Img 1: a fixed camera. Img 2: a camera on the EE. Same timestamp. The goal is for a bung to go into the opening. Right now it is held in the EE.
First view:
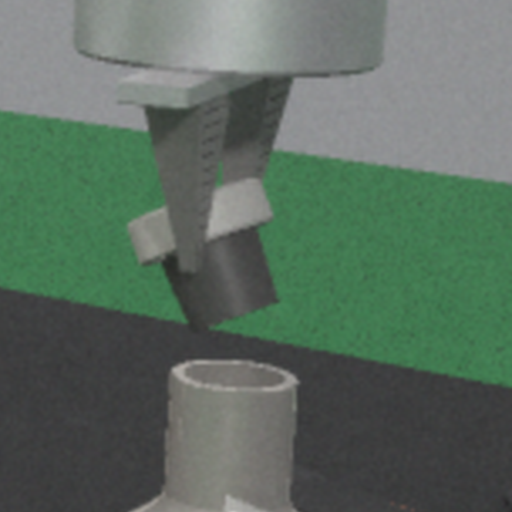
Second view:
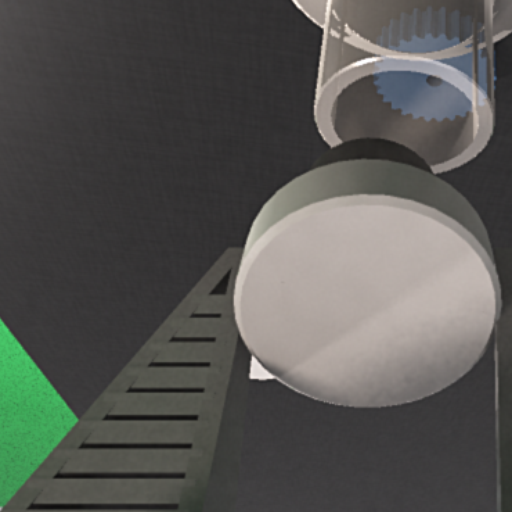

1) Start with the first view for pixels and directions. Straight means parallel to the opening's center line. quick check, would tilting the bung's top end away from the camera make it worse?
yes
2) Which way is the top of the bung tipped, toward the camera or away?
away
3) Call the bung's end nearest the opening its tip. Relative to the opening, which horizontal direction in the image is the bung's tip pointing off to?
Right
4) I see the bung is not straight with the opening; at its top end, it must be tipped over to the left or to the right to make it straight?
It must be tipped to the right.
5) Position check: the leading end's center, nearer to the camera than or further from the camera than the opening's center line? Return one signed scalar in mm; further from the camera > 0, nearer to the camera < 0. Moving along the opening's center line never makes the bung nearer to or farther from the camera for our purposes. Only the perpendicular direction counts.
-5
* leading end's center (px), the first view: (235, 317)
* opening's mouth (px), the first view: (234, 375)
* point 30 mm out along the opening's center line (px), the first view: (241, 268)
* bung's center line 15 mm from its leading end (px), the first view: (216, 265)
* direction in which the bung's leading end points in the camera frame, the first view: [0.33, 0.93, -0.13]
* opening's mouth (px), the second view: (405, 123)
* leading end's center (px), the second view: (372, 201)
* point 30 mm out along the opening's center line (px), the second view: (398, 259)
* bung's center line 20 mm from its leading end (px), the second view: (371, 263)
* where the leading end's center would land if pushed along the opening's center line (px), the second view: (377, 126)
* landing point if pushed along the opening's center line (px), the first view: (231, 379)
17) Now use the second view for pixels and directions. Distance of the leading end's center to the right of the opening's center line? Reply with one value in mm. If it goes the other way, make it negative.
-5
